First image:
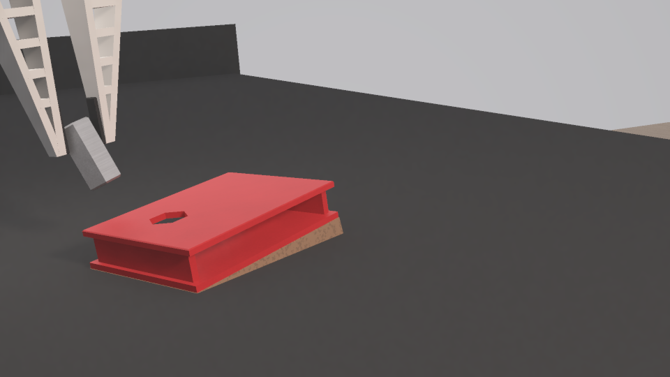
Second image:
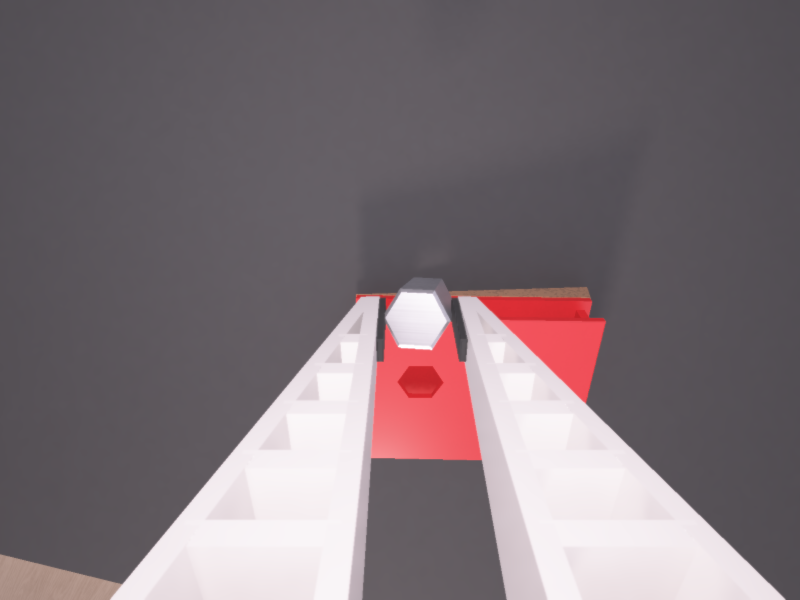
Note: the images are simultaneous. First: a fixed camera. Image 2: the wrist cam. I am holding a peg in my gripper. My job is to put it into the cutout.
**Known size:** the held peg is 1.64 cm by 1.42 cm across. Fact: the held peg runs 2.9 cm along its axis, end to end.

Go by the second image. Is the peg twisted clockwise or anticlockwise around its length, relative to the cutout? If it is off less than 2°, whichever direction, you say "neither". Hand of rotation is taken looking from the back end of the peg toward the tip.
neither
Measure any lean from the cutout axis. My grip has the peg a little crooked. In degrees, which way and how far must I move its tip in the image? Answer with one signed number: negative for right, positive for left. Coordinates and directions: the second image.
6°
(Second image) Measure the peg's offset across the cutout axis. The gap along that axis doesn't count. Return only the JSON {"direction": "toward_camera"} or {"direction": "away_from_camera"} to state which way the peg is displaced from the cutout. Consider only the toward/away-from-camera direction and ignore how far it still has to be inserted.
{"direction": "toward_camera"}
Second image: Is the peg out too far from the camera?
No
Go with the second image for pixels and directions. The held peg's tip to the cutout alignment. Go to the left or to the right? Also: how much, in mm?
2.9 mm left
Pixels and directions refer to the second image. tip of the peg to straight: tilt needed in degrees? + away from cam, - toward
-21°
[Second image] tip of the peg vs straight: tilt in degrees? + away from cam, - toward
+21°
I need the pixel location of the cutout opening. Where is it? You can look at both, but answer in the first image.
(168, 217)
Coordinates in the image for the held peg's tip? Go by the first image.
(106, 183)
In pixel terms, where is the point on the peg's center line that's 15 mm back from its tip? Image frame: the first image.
(88, 153)
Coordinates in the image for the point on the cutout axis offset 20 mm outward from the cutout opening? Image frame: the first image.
(158, 170)
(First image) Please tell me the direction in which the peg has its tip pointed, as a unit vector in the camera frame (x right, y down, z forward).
[0.47, 0.87, 0.13]
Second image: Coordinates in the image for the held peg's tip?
(427, 301)
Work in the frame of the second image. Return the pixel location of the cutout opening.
(420, 382)
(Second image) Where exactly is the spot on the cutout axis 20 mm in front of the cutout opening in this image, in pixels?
(421, 422)
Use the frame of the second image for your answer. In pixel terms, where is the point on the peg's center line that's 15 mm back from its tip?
(421, 309)
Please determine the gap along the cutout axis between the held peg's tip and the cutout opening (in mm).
11.2
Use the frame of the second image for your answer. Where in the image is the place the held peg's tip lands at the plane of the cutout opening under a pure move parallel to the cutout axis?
(426, 284)
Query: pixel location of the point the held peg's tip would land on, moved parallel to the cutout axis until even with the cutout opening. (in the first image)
(112, 208)
